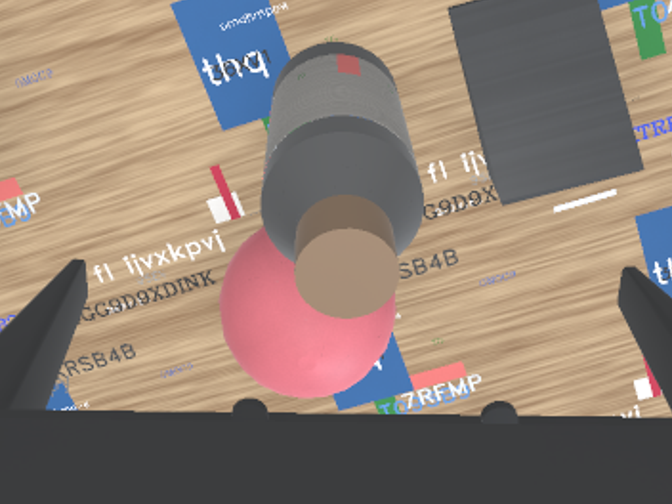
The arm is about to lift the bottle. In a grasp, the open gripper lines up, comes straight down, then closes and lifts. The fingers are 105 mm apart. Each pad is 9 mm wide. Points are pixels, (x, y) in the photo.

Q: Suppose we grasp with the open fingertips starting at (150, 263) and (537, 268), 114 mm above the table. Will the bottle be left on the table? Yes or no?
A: No
